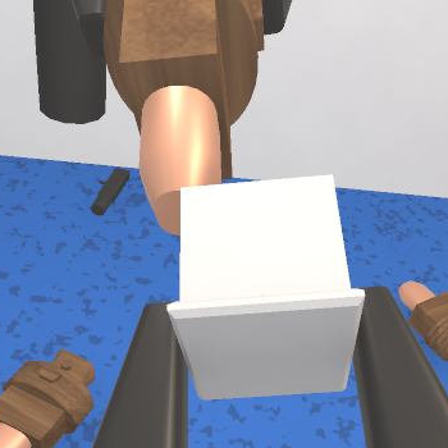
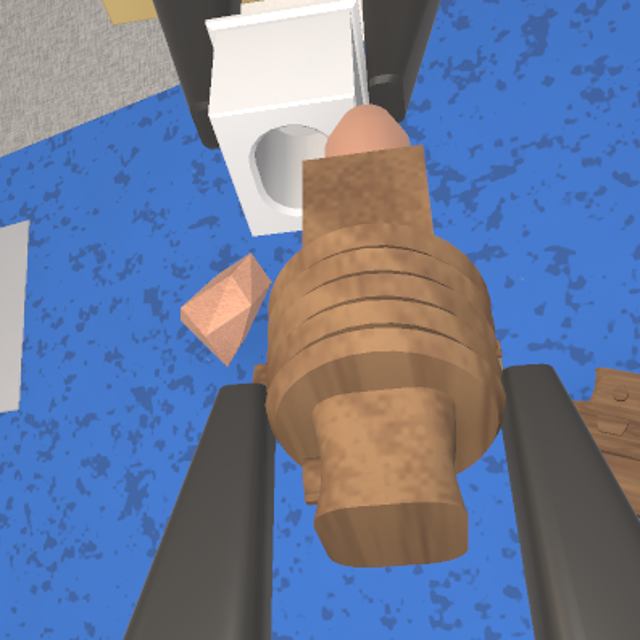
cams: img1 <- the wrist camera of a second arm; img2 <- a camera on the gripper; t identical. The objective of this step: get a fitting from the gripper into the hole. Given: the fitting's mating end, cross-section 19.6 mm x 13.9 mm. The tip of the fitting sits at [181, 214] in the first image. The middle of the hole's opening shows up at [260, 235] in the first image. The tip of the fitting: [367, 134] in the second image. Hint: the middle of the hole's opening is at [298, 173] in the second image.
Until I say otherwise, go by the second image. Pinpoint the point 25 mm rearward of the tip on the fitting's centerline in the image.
[375, 248]
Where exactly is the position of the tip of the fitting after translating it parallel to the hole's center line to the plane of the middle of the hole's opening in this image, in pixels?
[367, 132]
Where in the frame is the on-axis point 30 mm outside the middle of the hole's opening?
[298, 309]
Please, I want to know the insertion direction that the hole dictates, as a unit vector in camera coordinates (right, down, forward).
[-0.02, -0.86, 0.51]
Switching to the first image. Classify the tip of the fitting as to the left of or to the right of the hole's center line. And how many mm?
13.9 mm left
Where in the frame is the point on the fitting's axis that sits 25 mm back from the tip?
[182, 112]
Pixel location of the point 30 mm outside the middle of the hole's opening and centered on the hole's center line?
[251, 119]
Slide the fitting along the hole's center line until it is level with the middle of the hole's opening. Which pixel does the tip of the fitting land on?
[181, 216]
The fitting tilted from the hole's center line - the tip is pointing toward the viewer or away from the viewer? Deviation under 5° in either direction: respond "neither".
neither
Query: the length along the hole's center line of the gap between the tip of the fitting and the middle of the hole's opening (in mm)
0.6
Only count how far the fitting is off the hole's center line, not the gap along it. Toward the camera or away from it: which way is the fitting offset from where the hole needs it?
Toward
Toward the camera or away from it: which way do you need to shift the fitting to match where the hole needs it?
Away
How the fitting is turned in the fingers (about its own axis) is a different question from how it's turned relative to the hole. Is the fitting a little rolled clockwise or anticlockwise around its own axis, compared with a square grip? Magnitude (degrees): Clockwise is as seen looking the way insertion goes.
3.4° anticlockwise
